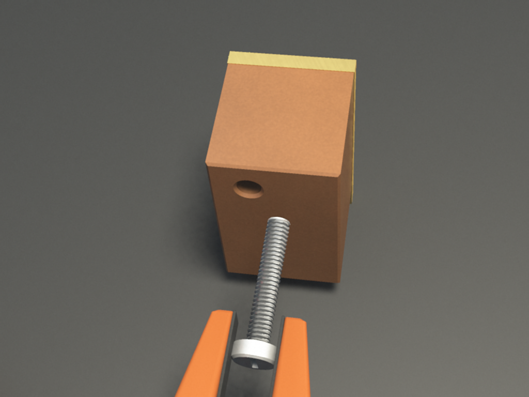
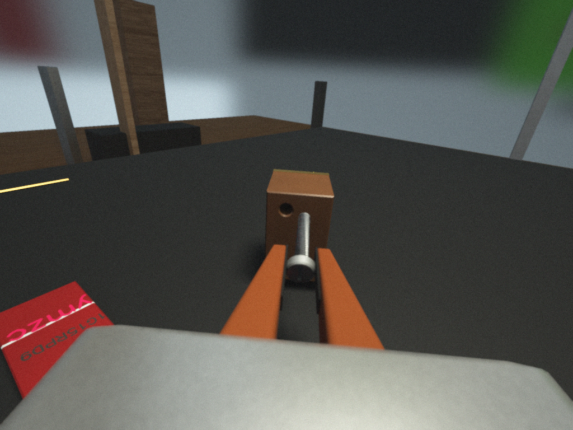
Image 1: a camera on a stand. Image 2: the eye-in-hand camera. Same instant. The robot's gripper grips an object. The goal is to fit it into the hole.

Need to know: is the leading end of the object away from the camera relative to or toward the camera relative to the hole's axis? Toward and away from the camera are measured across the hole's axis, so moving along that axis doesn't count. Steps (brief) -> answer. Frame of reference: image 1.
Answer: Image 1: leading end at [279, 221], hole at [248, 189]
Image 2: leading end at [304, 217], hole at [285, 209]
Let g be the gap along the axis, d the offset away from image 1's camera, and s the offset to the right in image 1
s ≈ 9.3 mm
In image 1 it looks 6.6 mm out along the axis: 0.83 g + 0.55 d - 0.01 s = 6.6
In image 2 it looks 2.2 mm out along the axis: 0.43 g + 0.9 d + 0.08 s = 2.2
Solving: g = 10.2 mm, d = -3.3 mm
Answer: toward
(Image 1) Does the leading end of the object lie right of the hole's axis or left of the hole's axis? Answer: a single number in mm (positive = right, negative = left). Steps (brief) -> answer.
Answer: Leading end at [279, 221], hole at [248, 189]
Gap along the axis ≈ 10.1 mm
Pushed straight in, it lands at [284, 189]
Its miss has a component of 35.4 px right
Scale that way ≈ 3.8 px/mm
Offset = 35.4 / 3.8 = 9.3 mm
Answer: 9.3
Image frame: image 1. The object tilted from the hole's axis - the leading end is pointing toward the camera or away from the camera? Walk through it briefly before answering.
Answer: If it were straight, the object would be seen about 58° from end-on
It's seen about 67° from end-on
Its back end leans 67 - 58 = 9° away from the camera, so its leading end points toward the camera
Answer: toward
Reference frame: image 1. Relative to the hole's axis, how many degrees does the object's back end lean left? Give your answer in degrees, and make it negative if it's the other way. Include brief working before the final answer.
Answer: Leading end at [279, 221]
30 mm back along its center line: [259, 333]
If it were straight, that would be at [261, 326]
The difference has a component of 0.5 px left
At about 4.16 px/mm, that's 0.5 / 4.16 = 0.1 mm
Its back end leans asin(0.1 / 30) = 0° that way
Answer: 0
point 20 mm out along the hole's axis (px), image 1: [235, 254]
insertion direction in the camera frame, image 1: [0.15, -0.82, 0.55]
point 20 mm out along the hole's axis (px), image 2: [283, 228]
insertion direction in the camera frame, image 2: [0.06, -0.44, 0.90]
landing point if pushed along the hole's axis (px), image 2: [304, 208]
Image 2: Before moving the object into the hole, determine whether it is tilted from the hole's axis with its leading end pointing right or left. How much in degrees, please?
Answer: right, 2°
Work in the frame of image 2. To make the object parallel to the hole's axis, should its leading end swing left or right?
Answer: left
